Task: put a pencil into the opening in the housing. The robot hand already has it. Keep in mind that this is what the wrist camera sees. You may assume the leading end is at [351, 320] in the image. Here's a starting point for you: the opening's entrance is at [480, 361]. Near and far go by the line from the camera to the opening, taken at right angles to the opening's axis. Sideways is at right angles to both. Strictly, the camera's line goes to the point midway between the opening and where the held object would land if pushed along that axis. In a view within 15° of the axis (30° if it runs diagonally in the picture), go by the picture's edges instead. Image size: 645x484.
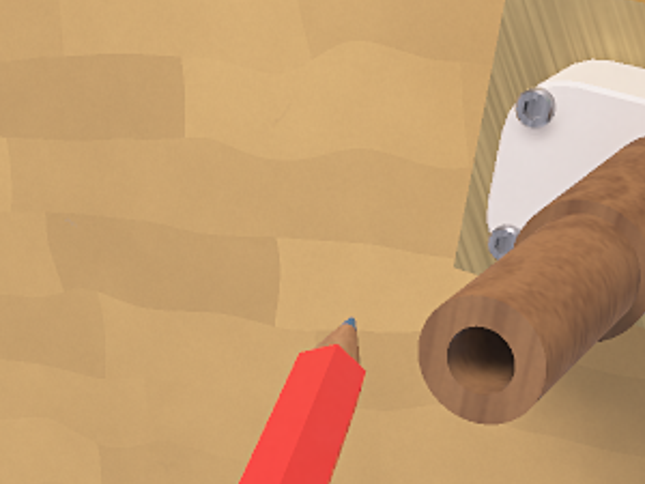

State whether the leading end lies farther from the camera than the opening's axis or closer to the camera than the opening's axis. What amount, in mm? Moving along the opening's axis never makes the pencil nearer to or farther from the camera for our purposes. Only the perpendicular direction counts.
farther, 3.3 mm
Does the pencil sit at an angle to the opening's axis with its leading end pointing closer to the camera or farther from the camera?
farther
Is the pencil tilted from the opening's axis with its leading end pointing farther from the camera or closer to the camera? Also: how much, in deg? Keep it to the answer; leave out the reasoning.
farther, 15 deg
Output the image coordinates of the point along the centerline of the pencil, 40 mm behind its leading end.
[298, 453]
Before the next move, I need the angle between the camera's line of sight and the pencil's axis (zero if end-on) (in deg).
21 deg
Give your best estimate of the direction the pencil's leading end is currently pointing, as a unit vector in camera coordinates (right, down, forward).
[0.23, -0.47, 0.85]
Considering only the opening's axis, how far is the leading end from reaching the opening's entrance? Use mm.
12.4 mm
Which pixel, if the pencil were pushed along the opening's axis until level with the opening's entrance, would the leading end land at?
[395, 289]
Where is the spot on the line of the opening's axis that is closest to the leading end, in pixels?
[440, 396]
